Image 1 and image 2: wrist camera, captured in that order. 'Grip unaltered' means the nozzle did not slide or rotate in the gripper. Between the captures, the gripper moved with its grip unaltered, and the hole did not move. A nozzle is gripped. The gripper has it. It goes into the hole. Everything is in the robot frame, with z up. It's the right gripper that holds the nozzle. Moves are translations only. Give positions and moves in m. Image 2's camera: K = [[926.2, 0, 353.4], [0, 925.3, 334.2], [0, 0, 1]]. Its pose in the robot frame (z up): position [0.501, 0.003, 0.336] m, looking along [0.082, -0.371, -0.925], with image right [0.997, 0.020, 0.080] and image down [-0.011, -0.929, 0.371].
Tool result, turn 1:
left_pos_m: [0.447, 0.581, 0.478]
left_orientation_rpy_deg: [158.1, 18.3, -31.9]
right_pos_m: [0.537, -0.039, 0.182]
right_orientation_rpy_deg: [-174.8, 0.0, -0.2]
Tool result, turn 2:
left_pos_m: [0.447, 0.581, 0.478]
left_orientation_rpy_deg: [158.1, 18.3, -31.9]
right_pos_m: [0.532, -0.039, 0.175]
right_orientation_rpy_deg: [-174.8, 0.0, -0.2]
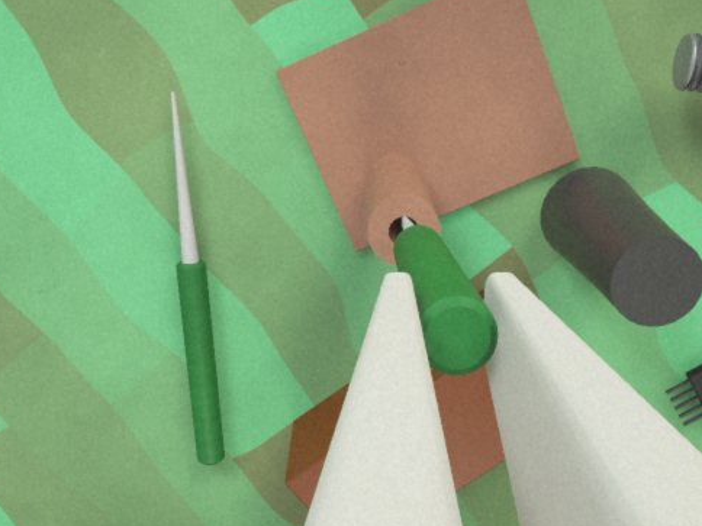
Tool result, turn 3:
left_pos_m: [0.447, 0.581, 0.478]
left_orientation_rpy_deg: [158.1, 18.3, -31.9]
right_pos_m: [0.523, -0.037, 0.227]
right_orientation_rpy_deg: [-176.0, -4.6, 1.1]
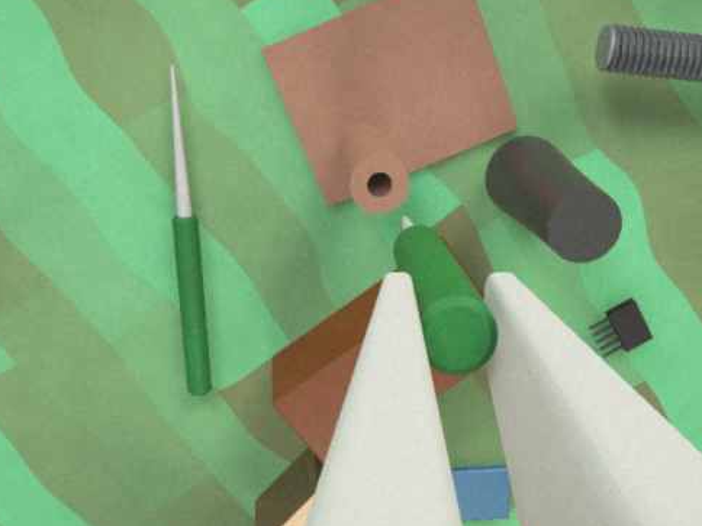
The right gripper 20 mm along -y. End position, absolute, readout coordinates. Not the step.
[0.523, -0.057, 0.227]
